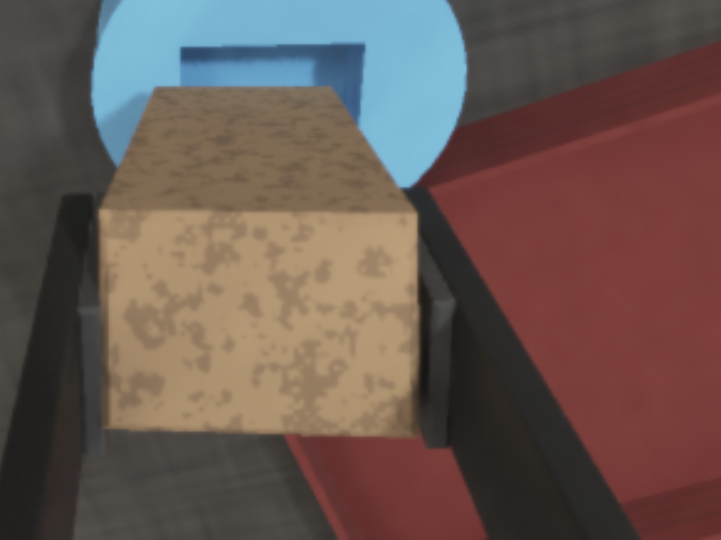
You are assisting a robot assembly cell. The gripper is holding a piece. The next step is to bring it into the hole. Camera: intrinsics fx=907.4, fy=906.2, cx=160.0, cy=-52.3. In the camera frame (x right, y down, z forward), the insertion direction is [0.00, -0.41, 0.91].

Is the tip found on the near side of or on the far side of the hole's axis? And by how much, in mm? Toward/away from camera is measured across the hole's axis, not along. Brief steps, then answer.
Tip at (242, 146), hole at (270, 102)
Gap along the axis ≈ 12.2 mm
Pushed straight in, it lands at (237, 109)
Its miss has a component of 1.9 px to the far side
Scale that way ≈ 4.16 px/mm
Offset = 1.9 / 4.16 = 0.5 mm
=> Far side, 0.5 mm
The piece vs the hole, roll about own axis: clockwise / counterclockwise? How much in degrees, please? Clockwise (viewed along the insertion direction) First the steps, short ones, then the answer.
Across its tip, its midline runs from (161, 145) to (325, 146)
Matched to the hole, that would run from (161, 145) to (325, 146)
So it's rolled about 0°
=> 0°
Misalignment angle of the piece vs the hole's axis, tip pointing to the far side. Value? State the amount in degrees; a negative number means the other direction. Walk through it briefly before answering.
If it were straight, the piece would be seen about 37° from end-on
It's seen about 13° from end-on
Its back end leans 37 - 13 = 24° to the near side, so its tip points to the far side
=> 24
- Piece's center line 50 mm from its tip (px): (250, 234)
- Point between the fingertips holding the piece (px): (244, 248)
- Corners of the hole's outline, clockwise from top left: (179, 47), (365, 42), (356, 154), (181, 158)
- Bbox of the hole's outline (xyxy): [179, 42, 365, 158]
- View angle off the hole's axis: 34°
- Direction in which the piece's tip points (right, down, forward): [0.07, -0.02, 1.00]
